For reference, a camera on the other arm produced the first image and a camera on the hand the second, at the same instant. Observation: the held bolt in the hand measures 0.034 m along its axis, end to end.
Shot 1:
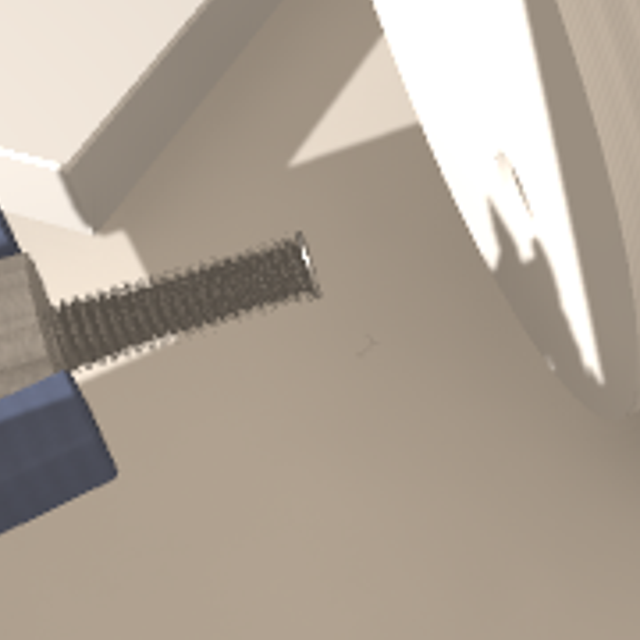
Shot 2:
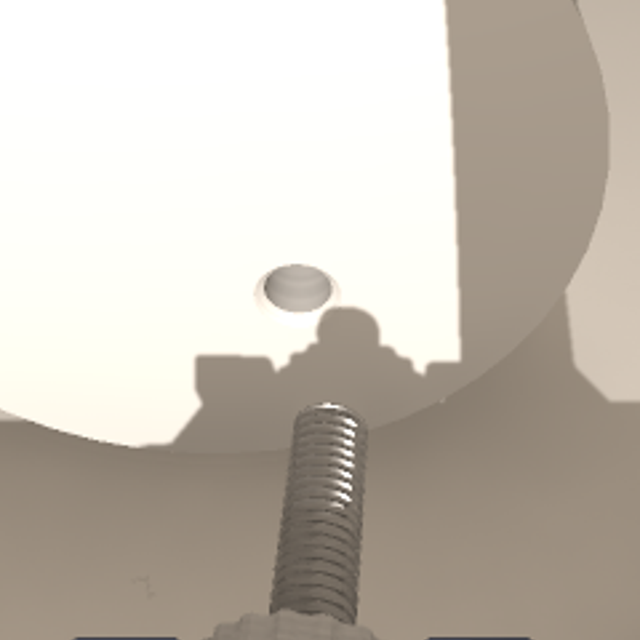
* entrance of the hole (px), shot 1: (516, 196)
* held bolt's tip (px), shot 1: (311, 264)
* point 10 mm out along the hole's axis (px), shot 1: (434, 228)
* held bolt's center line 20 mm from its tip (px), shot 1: (120, 321)
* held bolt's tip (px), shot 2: (330, 426)
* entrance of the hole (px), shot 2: (297, 296)
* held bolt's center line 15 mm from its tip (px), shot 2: (318, 553)
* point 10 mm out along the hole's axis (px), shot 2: (295, 357)
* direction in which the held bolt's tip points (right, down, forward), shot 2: [0.15, -0.55, 0.82]
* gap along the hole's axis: 24.4 mm
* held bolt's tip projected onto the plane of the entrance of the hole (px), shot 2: (330, 263)
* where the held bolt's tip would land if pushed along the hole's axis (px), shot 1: (523, 182)
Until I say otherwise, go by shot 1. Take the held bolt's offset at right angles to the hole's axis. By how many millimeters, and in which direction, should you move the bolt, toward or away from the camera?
7.0 mm away from the camera
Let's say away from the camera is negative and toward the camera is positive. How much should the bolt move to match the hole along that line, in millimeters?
-7.0 mm
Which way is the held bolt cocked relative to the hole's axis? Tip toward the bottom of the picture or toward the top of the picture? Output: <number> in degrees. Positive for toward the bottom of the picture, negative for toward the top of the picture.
+5
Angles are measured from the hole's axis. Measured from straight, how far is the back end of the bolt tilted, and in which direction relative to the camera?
2°, away from the camera
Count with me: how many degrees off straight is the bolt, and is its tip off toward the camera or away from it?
2 degrees, toward the camera.
